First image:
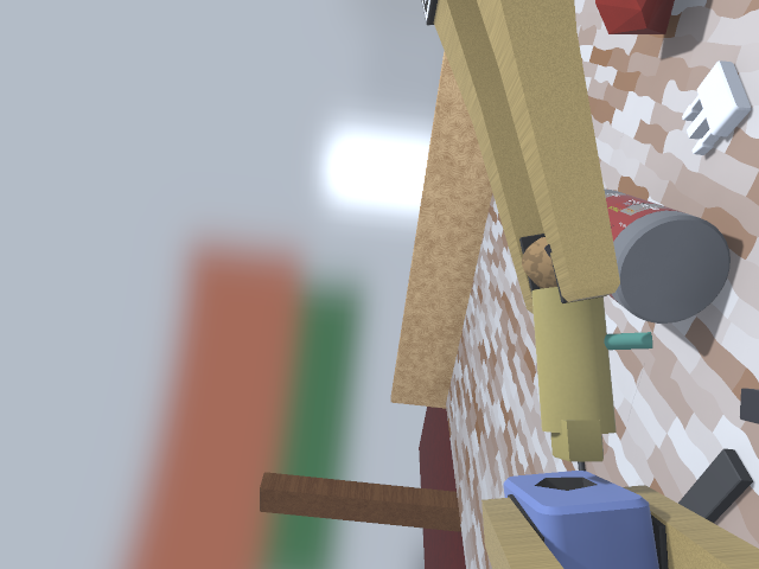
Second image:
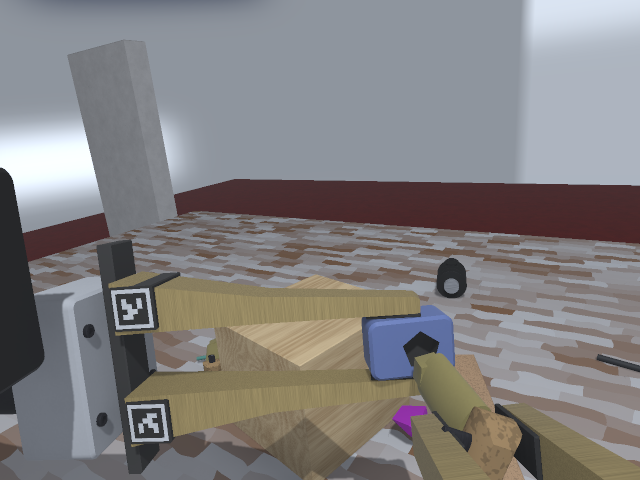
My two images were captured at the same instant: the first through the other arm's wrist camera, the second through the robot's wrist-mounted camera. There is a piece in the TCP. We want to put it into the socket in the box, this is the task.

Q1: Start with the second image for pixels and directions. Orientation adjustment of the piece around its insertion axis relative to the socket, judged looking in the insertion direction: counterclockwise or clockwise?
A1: counterclockwise
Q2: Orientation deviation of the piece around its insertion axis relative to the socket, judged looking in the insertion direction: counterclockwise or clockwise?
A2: clockwise
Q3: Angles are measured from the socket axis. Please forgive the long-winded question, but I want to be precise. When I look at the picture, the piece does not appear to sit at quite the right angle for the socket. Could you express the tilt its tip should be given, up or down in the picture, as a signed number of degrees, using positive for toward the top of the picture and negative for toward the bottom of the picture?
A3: -3°
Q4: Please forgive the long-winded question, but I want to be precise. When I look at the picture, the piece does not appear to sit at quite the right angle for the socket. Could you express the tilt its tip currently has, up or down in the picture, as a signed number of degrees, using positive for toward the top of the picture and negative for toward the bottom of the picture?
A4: +3°
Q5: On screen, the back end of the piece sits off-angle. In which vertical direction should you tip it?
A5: Up
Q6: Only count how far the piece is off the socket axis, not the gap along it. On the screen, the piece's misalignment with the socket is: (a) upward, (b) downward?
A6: (b) downward
